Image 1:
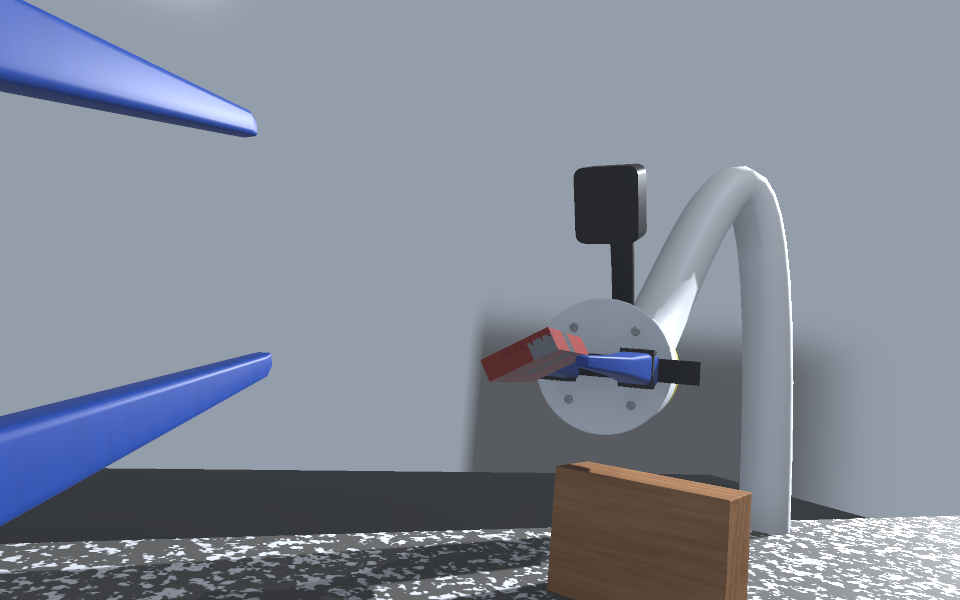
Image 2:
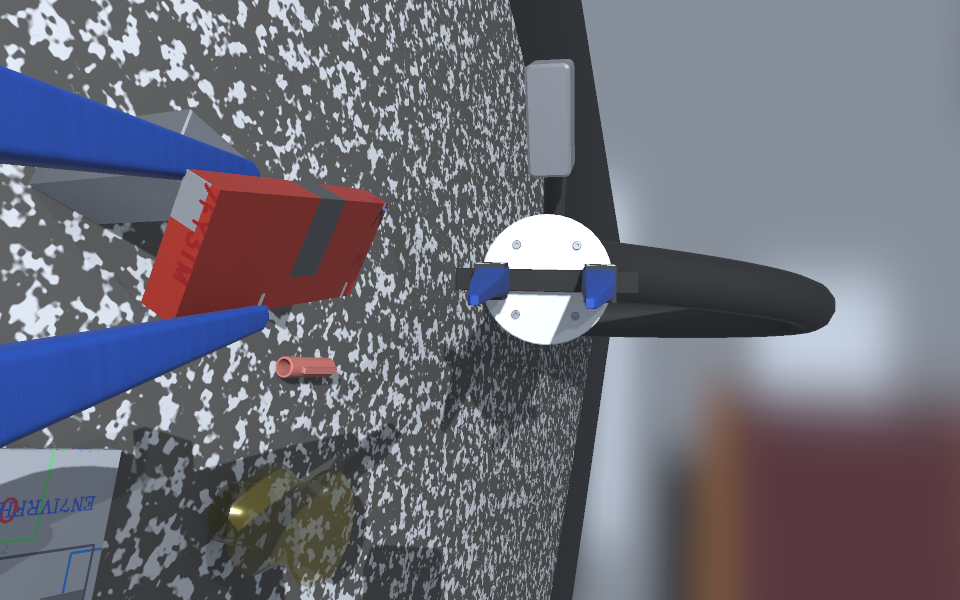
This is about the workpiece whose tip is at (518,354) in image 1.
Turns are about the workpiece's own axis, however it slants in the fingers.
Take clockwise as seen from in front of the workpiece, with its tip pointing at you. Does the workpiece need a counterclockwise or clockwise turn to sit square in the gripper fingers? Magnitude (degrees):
Clockwise, 29°
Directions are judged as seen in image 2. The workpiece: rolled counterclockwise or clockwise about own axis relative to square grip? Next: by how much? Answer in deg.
Clockwise, 29°
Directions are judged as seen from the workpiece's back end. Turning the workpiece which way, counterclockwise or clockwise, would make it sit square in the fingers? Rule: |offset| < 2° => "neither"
Counterclockwise
